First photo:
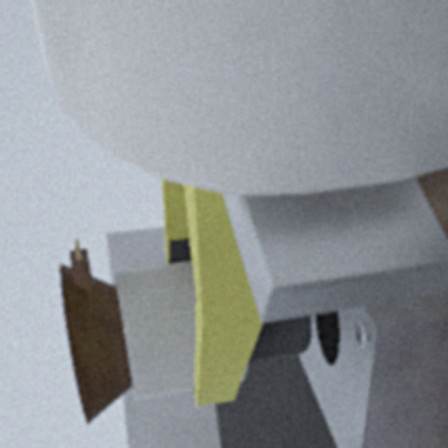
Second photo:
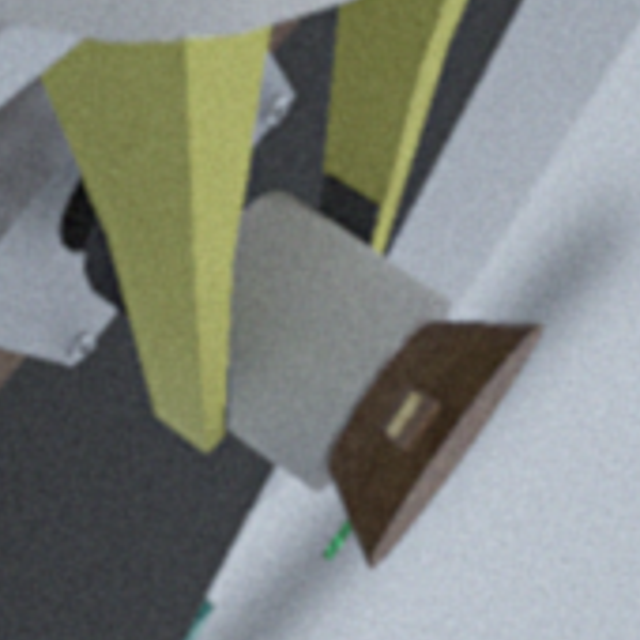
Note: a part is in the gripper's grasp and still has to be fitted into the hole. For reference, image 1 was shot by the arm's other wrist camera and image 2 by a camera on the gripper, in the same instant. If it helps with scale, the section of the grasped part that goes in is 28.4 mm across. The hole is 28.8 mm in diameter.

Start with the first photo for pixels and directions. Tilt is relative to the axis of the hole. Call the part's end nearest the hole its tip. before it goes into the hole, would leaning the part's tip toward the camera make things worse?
no

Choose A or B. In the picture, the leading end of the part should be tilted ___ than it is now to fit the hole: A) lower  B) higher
A

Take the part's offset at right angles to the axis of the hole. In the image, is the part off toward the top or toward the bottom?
Top

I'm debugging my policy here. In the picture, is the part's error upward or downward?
Upward

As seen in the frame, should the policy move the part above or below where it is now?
Below
